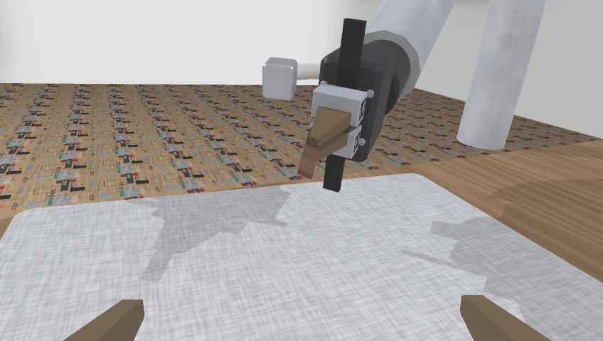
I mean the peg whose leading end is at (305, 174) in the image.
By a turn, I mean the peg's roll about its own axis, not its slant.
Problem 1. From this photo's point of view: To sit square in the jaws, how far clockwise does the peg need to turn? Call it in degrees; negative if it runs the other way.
-19
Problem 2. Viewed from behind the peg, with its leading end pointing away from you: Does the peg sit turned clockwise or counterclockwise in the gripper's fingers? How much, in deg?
19 degrees counterclockwise
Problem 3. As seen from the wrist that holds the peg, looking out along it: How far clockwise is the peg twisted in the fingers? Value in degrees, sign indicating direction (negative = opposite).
-19
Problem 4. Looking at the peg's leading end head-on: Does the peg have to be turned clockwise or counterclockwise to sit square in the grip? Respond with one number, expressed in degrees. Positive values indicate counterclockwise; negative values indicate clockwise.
19
